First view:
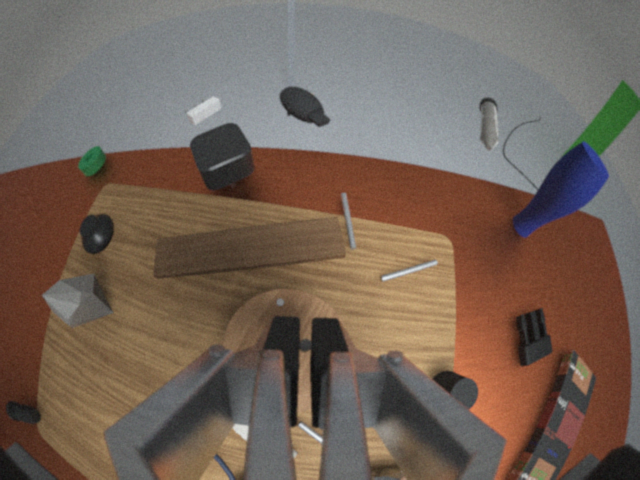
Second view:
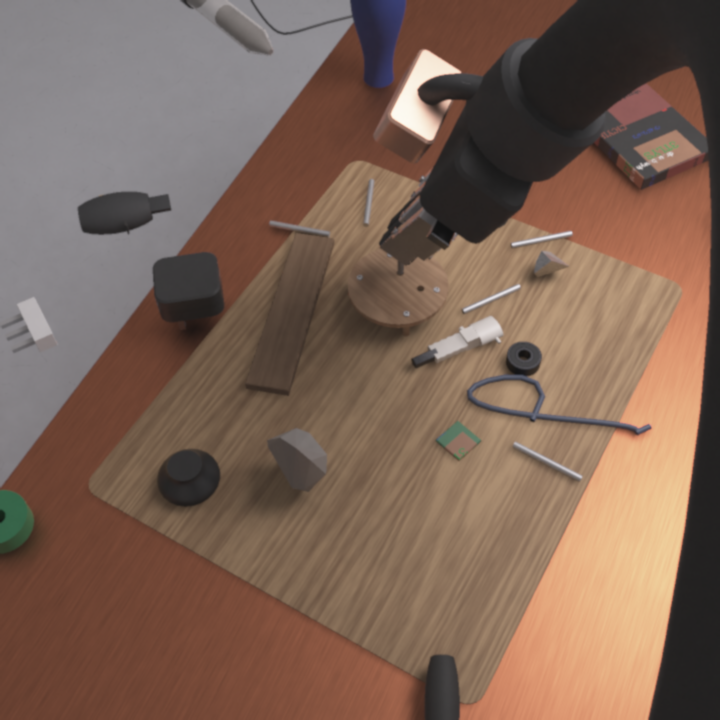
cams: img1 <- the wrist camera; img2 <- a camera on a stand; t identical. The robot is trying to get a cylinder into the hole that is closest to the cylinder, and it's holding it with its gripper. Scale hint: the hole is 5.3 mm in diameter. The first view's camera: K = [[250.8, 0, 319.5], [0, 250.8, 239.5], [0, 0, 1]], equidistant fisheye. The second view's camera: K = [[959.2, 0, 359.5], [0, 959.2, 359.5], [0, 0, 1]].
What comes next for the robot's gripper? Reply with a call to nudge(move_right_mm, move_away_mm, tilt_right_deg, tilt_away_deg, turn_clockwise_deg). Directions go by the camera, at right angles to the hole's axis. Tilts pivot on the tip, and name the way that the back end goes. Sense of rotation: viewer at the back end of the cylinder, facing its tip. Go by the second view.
nudge(-0.3, 0.2, 0, 0, 0)
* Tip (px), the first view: (304, 347)
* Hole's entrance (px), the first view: (304, 347)
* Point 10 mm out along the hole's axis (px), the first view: (304, 346)
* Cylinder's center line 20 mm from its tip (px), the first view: (304, 346)
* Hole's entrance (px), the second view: (400, 272)
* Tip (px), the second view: (400, 272)
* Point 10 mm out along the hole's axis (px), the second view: (400, 263)
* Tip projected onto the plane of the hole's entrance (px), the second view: (400, 273)
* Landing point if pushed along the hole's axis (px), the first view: (304, 348)
